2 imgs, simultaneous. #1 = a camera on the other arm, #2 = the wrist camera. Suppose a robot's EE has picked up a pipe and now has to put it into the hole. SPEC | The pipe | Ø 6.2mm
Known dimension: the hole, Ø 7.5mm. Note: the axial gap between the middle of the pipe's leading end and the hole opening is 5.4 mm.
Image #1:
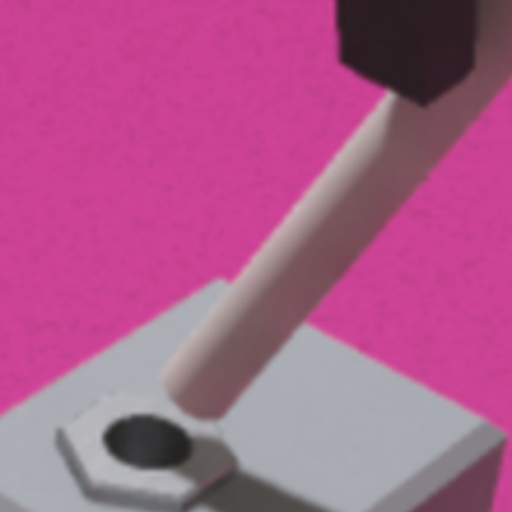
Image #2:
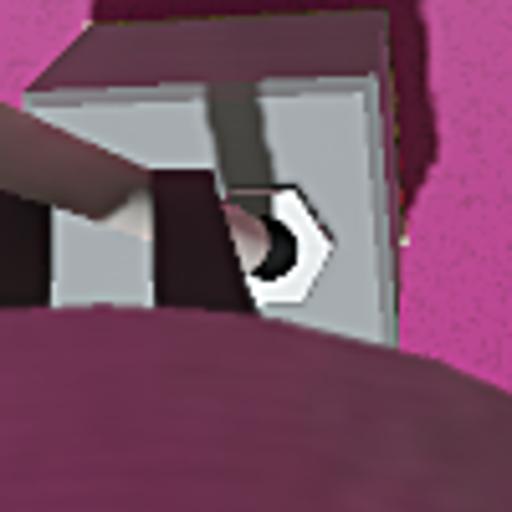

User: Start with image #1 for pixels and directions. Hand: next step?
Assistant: Swing the pipe's rear end 25° to the left and 5° away from the viewer, pivoting on its leading end. Shift the pipe 3.2 mm to the left. Then push it straight in.
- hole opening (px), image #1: [148, 442]
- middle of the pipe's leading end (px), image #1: [194, 391]
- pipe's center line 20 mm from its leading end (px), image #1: [330, 228]
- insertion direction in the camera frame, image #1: [-0.09, 0.80, 0.59]
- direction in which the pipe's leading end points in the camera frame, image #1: [-0.49, 0.62, 0.61]
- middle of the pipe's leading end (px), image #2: [241, 242]
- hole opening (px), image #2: [265, 248]
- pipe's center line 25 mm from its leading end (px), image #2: [166, 212]
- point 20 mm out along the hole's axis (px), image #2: [248, 309]
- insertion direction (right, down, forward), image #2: [0.17, -0.08, 0.98]
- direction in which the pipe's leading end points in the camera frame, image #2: [0.35, 0.31, 0.88]
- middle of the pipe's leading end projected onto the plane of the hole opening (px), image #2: [246, 227]
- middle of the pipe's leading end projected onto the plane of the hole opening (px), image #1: [187, 445]

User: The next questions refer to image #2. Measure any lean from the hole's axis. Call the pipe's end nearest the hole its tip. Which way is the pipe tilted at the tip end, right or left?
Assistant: Right

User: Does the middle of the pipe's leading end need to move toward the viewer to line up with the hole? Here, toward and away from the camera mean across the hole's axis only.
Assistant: no

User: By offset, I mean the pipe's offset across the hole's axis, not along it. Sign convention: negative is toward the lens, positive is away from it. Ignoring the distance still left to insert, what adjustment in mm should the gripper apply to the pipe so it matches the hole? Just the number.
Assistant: 1.6
